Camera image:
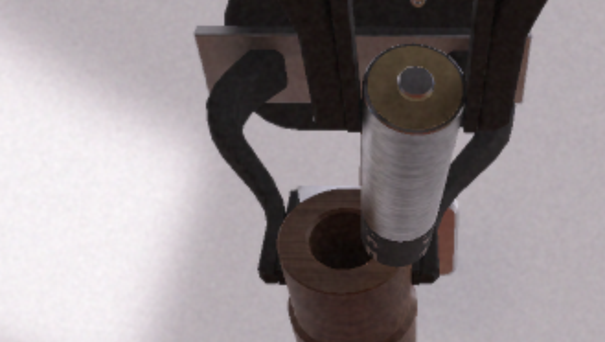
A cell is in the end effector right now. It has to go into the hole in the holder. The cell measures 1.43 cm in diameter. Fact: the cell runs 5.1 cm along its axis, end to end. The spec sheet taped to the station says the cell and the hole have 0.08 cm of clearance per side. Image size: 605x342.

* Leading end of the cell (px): [396, 235]
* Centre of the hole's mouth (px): [344, 238]
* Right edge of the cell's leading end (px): [430, 233]
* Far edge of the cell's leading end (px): [393, 203]
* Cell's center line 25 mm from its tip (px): [403, 176]
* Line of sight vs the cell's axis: 23.6°
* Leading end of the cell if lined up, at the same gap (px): [341, 213]
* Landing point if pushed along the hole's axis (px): [396, 259]
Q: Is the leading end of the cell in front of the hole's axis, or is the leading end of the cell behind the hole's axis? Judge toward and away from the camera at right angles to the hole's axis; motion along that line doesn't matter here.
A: In front
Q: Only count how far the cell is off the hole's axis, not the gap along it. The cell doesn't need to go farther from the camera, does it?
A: Yes, it does.
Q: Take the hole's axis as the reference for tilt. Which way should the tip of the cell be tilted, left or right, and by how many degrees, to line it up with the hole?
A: Right, 2.6 degrees
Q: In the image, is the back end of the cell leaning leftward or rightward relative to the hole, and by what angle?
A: Rightward, 2.6°
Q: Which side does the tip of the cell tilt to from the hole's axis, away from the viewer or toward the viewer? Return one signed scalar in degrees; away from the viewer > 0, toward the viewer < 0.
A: +14.7
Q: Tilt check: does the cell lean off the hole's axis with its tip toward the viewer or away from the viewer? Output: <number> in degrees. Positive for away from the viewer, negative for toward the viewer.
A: +14.7
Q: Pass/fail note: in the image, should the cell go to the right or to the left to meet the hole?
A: To the left
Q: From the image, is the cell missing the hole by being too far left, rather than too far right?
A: No
